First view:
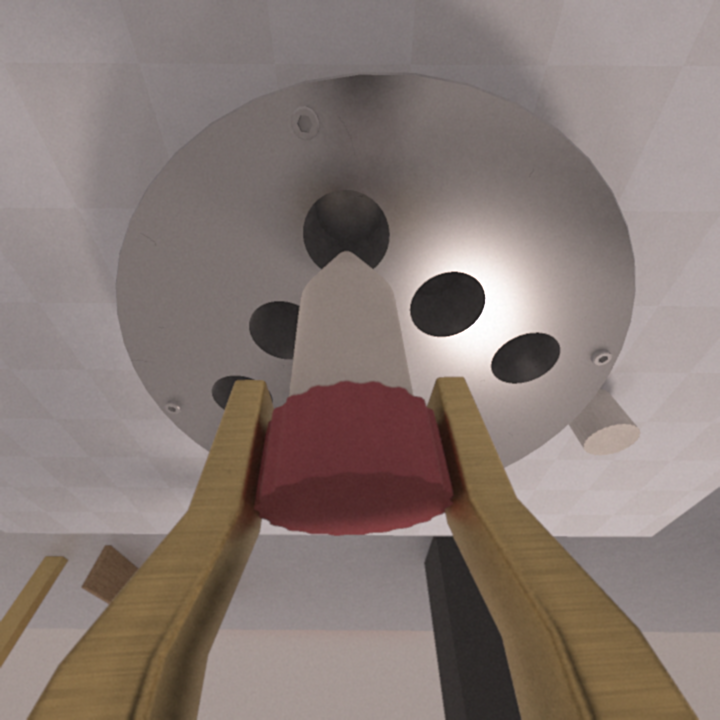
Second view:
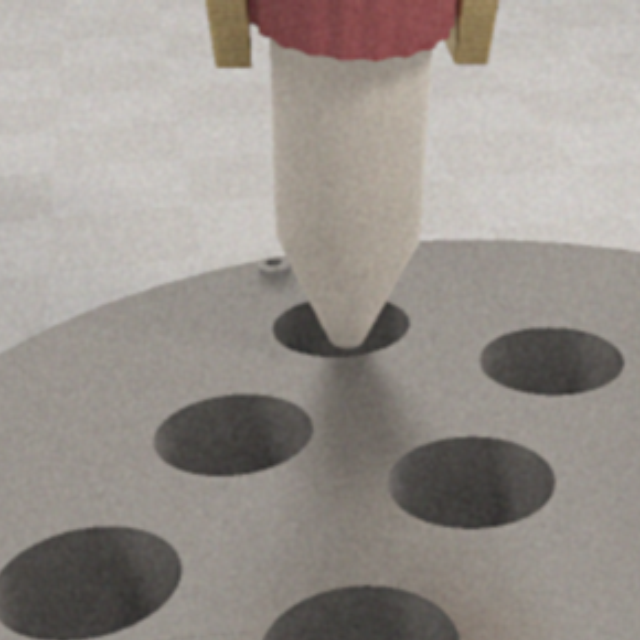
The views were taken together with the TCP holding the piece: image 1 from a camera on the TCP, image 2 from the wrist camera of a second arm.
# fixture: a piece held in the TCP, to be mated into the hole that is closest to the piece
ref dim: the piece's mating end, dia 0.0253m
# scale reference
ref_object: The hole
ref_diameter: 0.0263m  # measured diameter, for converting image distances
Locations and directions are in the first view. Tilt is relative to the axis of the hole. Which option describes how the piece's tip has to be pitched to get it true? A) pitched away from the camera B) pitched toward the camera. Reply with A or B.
A

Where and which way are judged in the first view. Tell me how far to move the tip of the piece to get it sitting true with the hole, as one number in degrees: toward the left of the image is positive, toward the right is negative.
-4.0°

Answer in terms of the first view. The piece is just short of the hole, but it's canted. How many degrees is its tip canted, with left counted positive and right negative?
+4.0°

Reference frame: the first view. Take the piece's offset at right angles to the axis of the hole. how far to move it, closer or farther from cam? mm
closer, 7 mm

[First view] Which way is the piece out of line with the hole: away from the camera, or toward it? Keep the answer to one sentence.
It is out of line away from the camera.

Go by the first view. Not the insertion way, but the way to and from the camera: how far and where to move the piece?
7 mm closer to the camera

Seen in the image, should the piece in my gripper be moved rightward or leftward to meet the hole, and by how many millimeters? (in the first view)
Leftward, 1 mm

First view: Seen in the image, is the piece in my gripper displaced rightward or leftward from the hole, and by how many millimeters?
Rightward, 1 mm

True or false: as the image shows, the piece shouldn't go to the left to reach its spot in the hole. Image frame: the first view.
False
